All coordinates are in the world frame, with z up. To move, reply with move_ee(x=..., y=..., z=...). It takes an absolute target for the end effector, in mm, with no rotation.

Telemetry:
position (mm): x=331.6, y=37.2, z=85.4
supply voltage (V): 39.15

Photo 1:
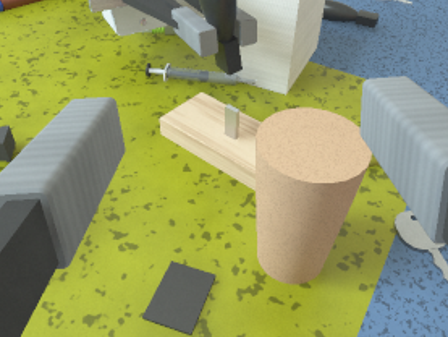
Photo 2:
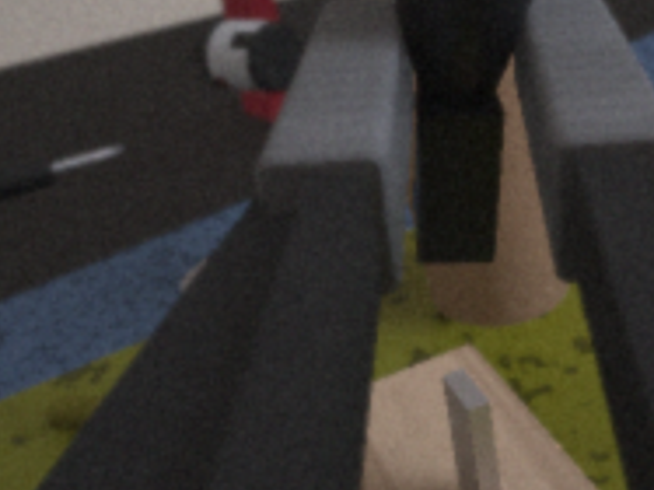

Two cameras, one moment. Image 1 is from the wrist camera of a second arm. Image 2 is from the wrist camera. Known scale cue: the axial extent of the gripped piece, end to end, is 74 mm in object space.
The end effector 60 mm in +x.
move_ee(x=391.6, y=37.2, z=85.4)
